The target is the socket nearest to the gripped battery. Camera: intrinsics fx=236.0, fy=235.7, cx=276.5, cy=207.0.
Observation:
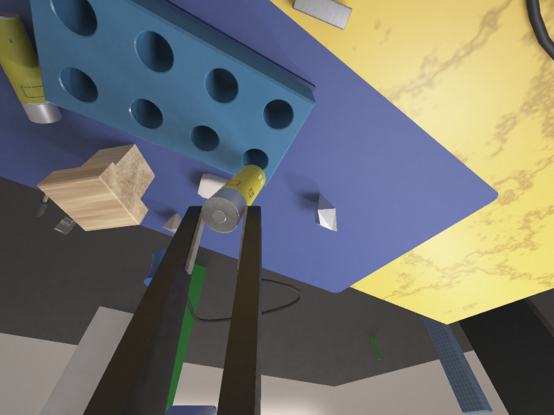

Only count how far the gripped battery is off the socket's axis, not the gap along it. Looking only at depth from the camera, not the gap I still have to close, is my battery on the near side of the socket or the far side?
It's on the far side.
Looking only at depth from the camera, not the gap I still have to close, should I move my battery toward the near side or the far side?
Toward the near side.
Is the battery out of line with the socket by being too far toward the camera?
No
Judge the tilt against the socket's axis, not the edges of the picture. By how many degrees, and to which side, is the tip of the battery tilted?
12.0° to the right
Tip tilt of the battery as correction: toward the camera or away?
As correction, the tip should be tilted 17.0° toward the camera.
